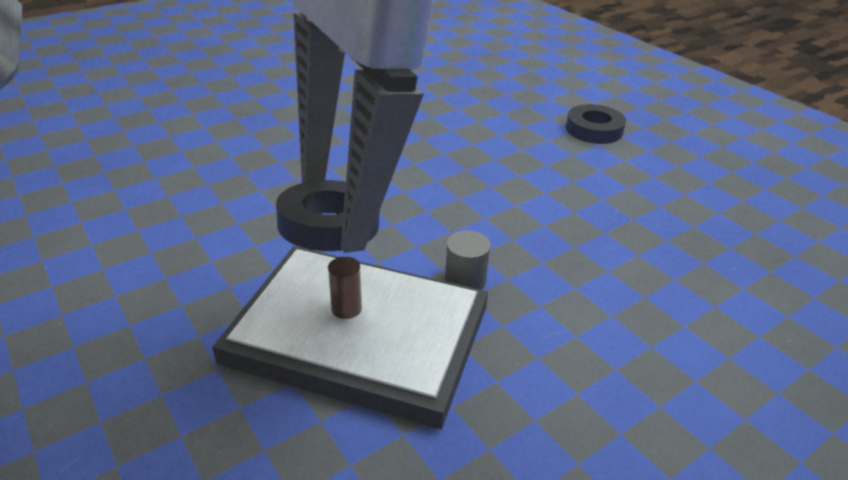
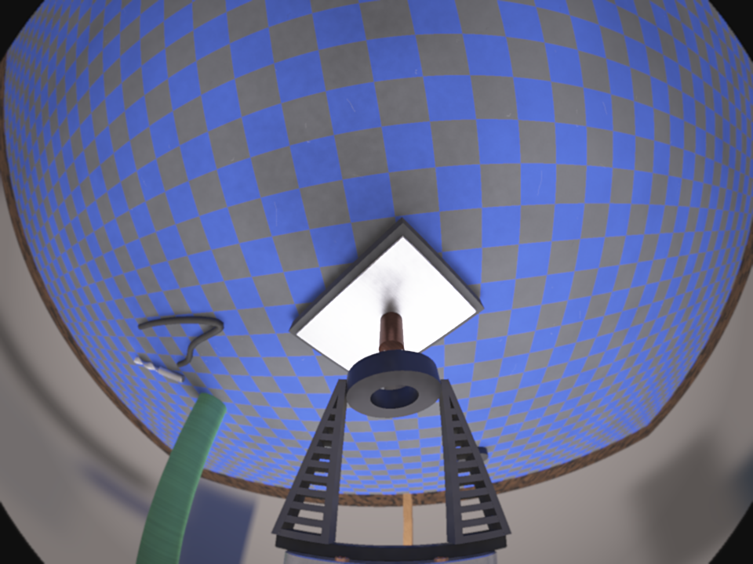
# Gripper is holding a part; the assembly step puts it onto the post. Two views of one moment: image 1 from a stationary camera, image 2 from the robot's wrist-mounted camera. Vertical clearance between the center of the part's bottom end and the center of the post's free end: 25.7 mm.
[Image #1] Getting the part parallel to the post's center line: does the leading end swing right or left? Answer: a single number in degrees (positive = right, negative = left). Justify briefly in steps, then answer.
Leading end at (328, 225)
10 mm back along its center line: (328, 205)
If it were straight, that would be at (327, 206)
The difference has a component of 1.6 px right
At about 2.32 px/mm, that's 1.6 / 2.32 = 0.7 mm
Its rear end leans asin(0.7 / 10) = 4° that way, so its leading end points left
So: 4
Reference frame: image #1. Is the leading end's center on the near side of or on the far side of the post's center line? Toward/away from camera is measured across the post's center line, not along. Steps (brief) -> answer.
Image #1: leading end at (328, 225), post at (344, 266)
Image #2: leading end at (392, 377), post at (391, 350)
Let g be the gap along the axis, d the offset away from image #1's camera, and s the offset to the right in image #1
s ≈ -5.5 mm
In image #1 it looks 18.7 mm out along the axis: 0.77 g + 0.64 d + 0.01 s = 18.7
In image #2 it looks 0.4 mm across the axis (right is positive): 0.94 d - 0.33 s = 0.4
Solving: g = 25.6 mm, d = -1.5 mm
So: Near side
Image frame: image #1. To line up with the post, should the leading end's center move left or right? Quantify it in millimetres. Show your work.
Leading end at (328, 225), post at (344, 266)
Gap along the axis ≈ 25.7 mm
Pushed straight on, it lands at (332, 269)
Its miss has a component of 11.9 px left
Scale that way ≈ 2.15 px/mm
Offset = 11.9 / 2.15 = 5.5 mm
So: Right, 5.5 mm
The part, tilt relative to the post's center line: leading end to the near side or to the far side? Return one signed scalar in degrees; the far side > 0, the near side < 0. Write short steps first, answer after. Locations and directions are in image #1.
Leading end at (328, 225)
10 mm back along its center line: (328, 205)
If it were straight, that would be at (327, 206)
The difference has a component of 1.5 px to the far side
At about 1.3 px/mm, that's 1.5 / 1.3 = 1.2 mm
Its rear end leans asin(1.2 / 10) = 7° that way, so its leading end points to the near side
So: -7
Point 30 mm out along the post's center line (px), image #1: (340, 214)
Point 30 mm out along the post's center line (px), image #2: (391, 391)
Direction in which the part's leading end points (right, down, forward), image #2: [-0.05, -0.58, 0.81]
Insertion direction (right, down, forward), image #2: [0.04, -0.50, 0.87]
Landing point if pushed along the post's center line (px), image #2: (392, 342)
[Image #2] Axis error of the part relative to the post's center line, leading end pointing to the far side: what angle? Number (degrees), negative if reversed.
-6
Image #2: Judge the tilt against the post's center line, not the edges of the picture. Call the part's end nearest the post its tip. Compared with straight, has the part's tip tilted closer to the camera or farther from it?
Closer to the camera.
